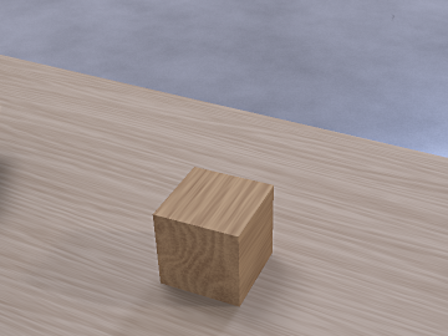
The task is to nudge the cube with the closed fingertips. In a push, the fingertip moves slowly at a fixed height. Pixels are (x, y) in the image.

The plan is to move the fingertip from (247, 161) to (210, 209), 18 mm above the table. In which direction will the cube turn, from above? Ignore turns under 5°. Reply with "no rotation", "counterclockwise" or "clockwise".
counterclockwise
